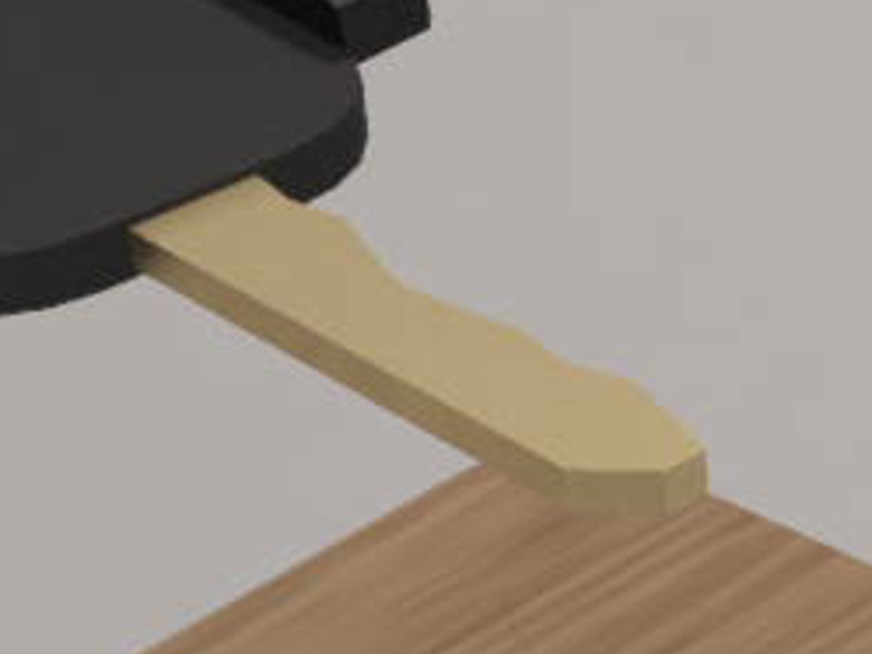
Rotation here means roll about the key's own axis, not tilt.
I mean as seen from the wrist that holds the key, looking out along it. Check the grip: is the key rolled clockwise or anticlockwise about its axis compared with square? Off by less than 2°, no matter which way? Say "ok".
anticlockwise
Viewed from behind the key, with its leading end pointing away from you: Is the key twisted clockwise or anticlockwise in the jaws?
anticlockwise
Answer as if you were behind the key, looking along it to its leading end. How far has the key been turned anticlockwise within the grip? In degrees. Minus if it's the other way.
+7
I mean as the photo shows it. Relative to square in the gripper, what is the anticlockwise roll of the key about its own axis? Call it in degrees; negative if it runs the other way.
-7
